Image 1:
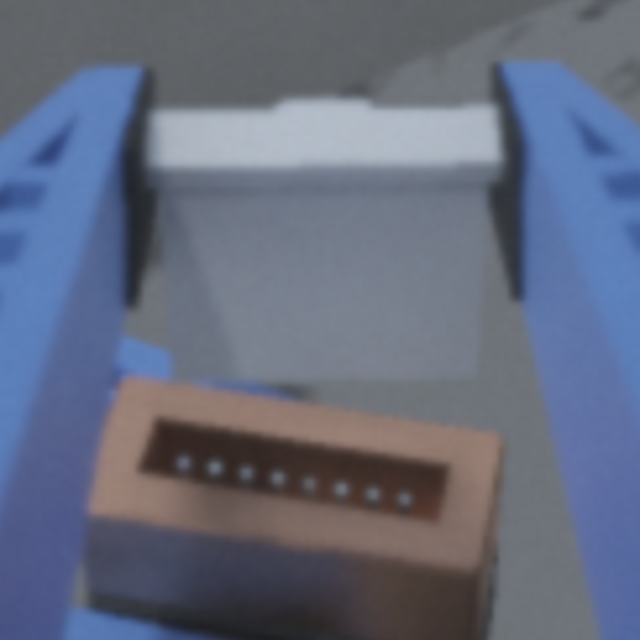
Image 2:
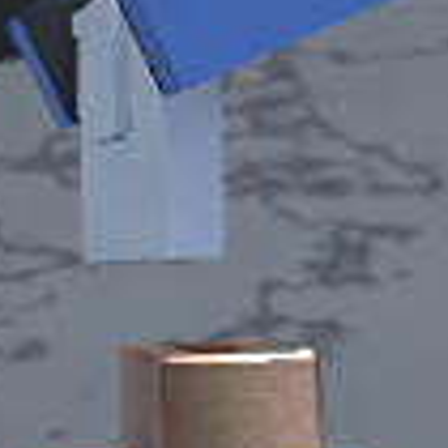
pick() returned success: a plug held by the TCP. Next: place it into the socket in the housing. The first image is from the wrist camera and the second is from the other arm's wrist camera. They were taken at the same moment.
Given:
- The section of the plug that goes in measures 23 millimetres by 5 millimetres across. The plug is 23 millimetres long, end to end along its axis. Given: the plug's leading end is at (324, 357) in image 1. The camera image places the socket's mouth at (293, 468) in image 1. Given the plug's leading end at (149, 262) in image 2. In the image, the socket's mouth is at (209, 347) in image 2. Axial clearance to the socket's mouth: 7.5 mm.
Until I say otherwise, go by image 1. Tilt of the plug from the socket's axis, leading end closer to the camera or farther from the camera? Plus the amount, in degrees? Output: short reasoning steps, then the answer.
Leading end at (324, 357)
20 mm back along its center line: (323, 171)
If it were straight, that would be at (323, 171)
The difference has a component of 0.0 px closer to the camera
At about 10.0 px/mm, that's 0.0 / 10.0 = 0.0 mm
Its rear end leans asin(0.0 / 20) = 0° that way
So: 0°
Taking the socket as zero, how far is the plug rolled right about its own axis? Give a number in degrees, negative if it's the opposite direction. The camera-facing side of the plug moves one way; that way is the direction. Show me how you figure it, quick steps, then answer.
Across its leading end, its midline runs from (173, 360) to (474, 354)
Matched to the socket, that would run from (178, 334) to (472, 380)
So it's rolled about 13° right
So: +13
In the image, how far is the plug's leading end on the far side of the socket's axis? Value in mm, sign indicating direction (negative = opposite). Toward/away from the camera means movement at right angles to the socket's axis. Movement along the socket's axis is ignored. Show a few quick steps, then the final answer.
Image 1: leading end at (324, 357), socket at (293, 468)
Image 2: leading end at (149, 262), socket at (209, 347)
Let g be the gap along the axis, d the offset away from image 1's camera, and s the offset to the right in image 1
s ≈ 2.4 mm
In image 1 it looks 8.1 mm out along the axis: 0.61 g + 0.79 d - 0.01 s = 8.1
In image 2 it looks 7.5 mm out along the axis: 1.0 g - 0.01 d + 0.04 s = 7.5
Solving: g = 7.4 mm, d = 4.5 mm
So: +4.5
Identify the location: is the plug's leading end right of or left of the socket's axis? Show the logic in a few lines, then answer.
Leading end at (324, 357), socket at (293, 468)
Gap along the axis ≈ 7.5 mm
Pushed straight in, it lands at (324, 420)
Its miss has a component of 31.5 px right
Scale that way ≈ 12.89 px/mm
Offset = 31.5 / 12.89 = 2.4 mm
So: Right
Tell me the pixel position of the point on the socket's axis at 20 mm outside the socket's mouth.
(290, 291)
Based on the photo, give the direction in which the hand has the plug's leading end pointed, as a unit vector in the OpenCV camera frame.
[-0.02, 0.82, 0.58]
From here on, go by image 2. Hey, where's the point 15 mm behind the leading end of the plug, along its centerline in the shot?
(145, 90)
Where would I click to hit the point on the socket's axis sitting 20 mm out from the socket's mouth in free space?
(203, 117)
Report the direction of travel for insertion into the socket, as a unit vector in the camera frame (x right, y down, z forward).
[0.03, 1.00, -0.01]
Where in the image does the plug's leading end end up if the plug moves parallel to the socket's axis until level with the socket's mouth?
(151, 349)
